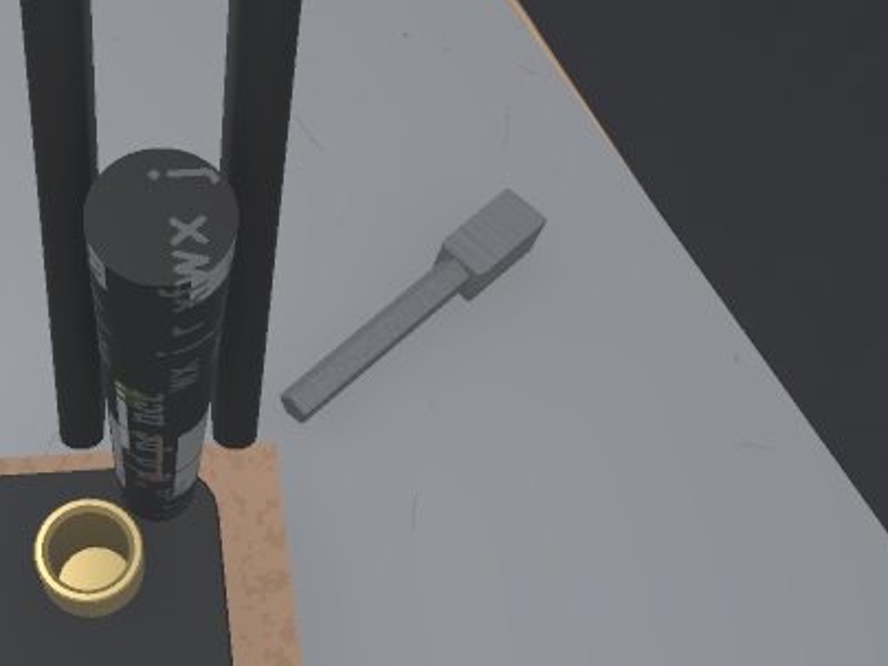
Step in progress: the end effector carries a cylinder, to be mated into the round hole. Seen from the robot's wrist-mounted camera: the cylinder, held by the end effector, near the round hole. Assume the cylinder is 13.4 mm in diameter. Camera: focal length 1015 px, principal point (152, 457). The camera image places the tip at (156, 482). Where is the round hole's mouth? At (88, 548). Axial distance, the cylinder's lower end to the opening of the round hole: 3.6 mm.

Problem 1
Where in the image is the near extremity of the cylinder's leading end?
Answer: (161, 521)
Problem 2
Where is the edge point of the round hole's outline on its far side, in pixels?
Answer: (84, 510)
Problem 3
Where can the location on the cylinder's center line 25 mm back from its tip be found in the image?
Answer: (157, 437)
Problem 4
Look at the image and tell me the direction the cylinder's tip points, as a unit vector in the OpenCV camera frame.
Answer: [0.00, 0.29, 0.96]
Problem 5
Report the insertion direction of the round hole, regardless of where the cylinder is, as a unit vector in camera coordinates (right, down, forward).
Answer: [0.01, 0.40, 0.92]
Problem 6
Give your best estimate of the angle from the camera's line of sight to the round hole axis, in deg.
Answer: 19
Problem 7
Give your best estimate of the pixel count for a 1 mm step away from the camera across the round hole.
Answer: 5.7
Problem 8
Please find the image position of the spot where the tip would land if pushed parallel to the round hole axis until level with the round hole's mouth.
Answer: (156, 490)
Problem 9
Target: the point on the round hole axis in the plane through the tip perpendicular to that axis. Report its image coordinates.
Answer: (86, 541)
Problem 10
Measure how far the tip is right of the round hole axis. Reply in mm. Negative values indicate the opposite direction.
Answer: 12.6
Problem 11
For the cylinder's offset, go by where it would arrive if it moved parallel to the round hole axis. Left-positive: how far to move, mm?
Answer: 12.6 mm
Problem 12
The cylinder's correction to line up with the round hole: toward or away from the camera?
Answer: Toward
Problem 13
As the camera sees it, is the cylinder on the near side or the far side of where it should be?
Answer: the far side
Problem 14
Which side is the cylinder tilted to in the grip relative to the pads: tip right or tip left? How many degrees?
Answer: 0 deg
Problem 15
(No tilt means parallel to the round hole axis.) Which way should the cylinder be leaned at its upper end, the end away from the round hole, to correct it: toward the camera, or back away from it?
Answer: Back away from it
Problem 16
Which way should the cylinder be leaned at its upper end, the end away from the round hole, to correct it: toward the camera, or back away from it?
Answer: Back away from it
